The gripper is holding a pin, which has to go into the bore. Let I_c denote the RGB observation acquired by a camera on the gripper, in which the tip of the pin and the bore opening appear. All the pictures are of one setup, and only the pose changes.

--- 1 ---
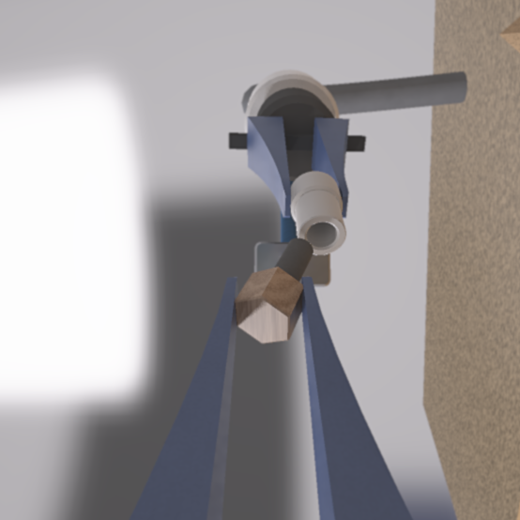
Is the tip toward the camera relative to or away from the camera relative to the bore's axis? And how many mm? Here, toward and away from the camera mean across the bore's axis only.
1 mm away
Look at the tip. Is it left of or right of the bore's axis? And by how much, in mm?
8 mm left
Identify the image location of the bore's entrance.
(322, 236)

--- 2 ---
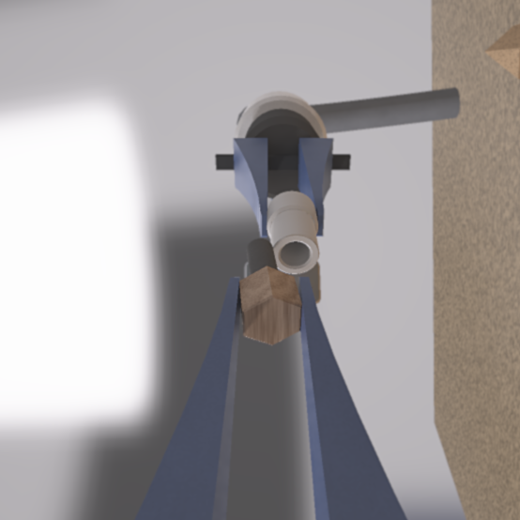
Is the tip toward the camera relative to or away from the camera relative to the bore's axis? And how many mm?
4 mm toward
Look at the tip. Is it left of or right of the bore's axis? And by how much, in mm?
13 mm left
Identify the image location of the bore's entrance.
(295, 255)

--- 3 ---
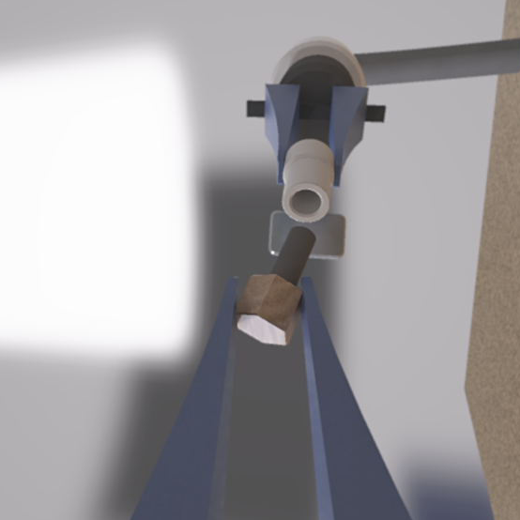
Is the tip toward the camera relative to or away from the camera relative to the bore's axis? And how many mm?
2 mm away
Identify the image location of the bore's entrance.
(306, 203)

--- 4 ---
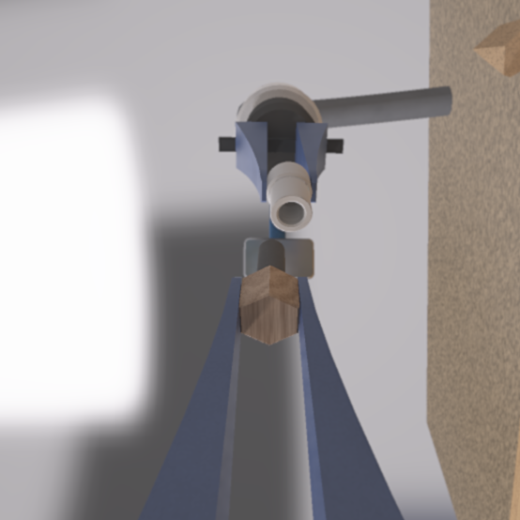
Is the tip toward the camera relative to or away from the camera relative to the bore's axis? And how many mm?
1 mm toward
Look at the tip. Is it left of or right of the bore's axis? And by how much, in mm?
8 mm left
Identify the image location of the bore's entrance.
(291, 214)

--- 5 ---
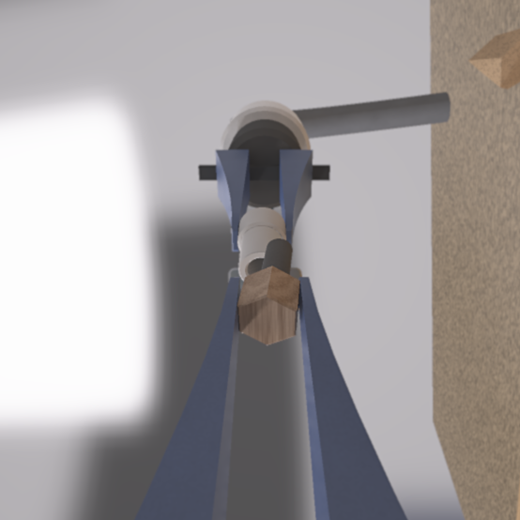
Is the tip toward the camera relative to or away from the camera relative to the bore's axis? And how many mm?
13 mm toward
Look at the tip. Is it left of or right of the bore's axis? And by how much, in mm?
7 mm right
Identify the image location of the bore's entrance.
(261, 270)

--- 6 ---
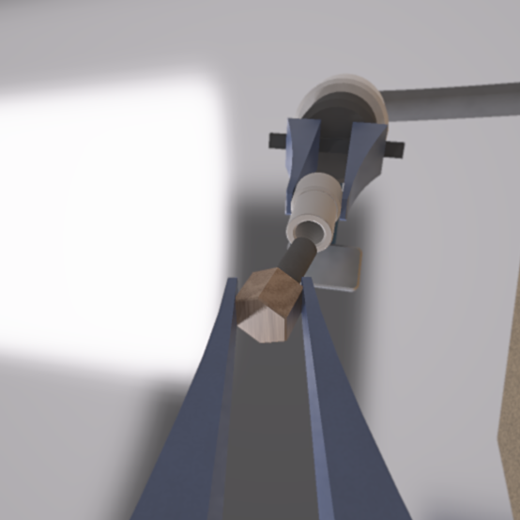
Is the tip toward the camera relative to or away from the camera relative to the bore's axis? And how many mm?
2 mm toward
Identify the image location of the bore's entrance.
(309, 234)

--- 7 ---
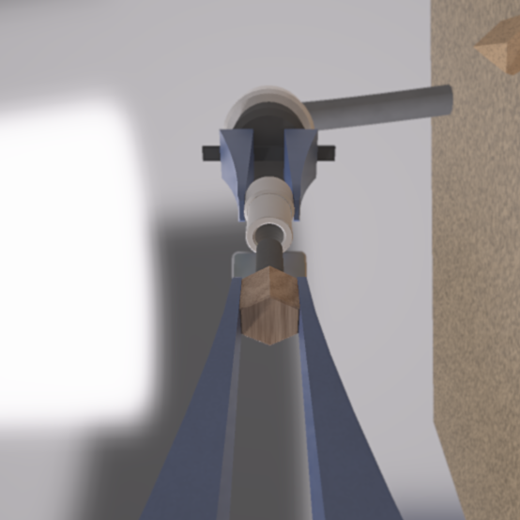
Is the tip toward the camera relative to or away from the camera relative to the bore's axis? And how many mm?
0 mm
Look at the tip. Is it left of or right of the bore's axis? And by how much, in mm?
0 mm
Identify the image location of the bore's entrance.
(269, 237)

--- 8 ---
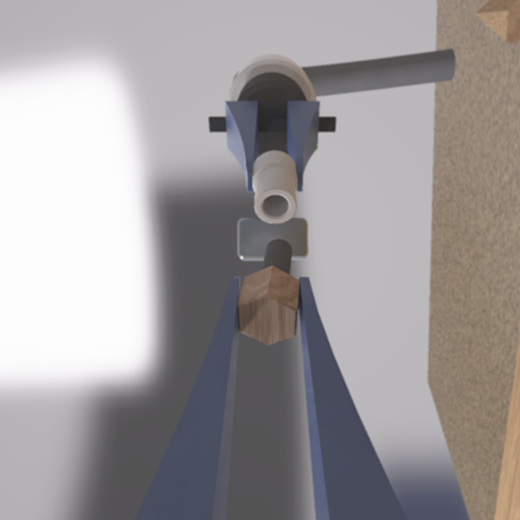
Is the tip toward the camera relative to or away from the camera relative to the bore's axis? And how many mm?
1 mm toward
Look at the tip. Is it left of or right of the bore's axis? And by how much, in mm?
1 mm right
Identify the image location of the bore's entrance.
(275, 206)
